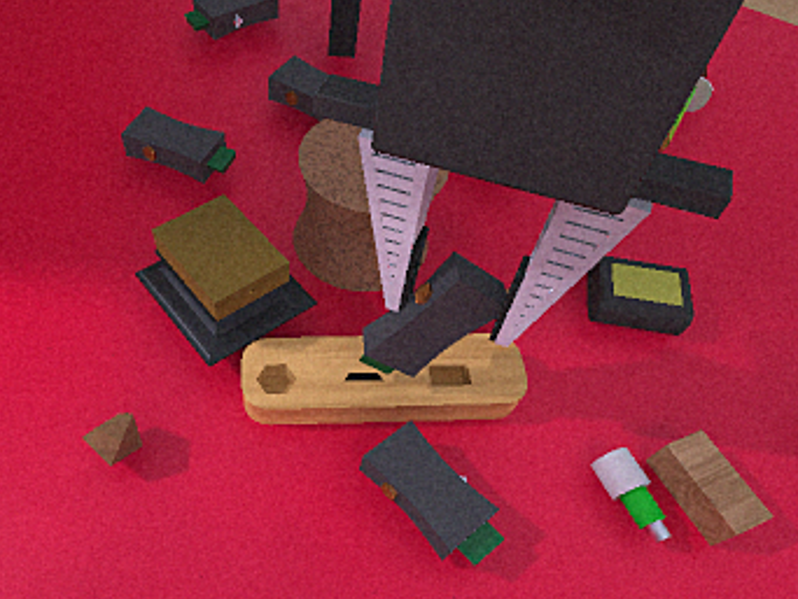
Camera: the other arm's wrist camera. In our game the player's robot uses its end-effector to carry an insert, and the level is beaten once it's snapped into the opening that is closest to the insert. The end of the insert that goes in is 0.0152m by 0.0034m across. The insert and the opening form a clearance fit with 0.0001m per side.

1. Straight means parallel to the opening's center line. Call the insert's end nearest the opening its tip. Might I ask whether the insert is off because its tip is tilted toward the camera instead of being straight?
Yes
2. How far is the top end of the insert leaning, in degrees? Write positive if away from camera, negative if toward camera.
+13°
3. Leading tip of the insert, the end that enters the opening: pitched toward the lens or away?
Toward the lens
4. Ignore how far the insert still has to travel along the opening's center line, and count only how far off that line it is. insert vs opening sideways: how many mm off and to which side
2.4 mm, right
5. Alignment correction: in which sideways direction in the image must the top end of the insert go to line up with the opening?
Left
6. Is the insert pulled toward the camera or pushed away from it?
pushed
